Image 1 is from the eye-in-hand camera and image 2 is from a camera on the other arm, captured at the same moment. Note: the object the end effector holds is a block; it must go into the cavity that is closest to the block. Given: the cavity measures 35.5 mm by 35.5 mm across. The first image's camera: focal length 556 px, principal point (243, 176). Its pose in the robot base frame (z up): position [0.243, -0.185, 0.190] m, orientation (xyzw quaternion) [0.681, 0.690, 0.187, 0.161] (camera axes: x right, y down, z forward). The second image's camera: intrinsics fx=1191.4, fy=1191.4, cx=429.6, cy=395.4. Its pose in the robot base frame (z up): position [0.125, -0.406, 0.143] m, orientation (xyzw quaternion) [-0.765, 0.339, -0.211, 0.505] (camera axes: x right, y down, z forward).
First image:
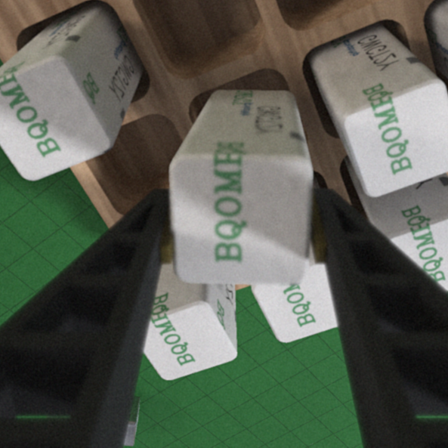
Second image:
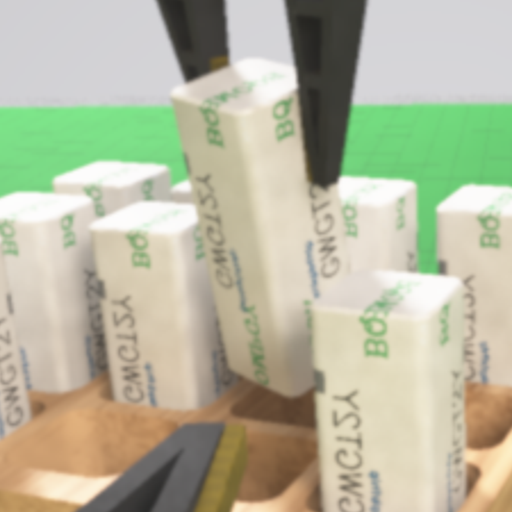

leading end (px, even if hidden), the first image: (252, 131)
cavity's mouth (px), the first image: (249, 126)
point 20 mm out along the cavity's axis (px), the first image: (252, 151)
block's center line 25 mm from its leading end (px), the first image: (249, 152)
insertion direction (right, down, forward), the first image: [-0.03, -0.48, 0.88]
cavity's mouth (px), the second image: (308, 397)
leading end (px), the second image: (295, 361)
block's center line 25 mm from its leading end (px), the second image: (281, 280)
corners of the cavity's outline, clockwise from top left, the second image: (219, 415), (278, 367), (391, 380), (342, 432)
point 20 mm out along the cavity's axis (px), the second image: (303, 329)
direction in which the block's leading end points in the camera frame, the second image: [0.08, 0.82, 0.57]
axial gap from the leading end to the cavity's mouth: 11.7 mm
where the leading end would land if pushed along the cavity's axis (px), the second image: (298, 401)
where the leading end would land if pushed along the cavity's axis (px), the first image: (250, 118)
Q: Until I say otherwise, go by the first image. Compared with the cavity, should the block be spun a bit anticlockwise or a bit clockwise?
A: anticlockwise
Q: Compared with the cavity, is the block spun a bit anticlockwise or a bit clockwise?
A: clockwise
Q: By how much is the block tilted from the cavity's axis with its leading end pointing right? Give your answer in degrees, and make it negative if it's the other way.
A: 3
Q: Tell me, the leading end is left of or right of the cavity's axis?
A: right
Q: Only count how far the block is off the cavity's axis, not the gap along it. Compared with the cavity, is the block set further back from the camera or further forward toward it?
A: Further forward
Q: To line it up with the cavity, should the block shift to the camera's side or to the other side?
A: the other side
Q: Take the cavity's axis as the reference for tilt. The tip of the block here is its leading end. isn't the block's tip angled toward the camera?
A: no
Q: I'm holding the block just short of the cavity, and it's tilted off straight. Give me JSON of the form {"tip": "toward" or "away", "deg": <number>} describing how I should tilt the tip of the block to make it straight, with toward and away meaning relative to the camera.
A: {"tip": "toward", "deg": 11}
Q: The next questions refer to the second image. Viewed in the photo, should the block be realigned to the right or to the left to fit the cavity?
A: Right
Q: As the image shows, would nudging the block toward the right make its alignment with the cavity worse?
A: No
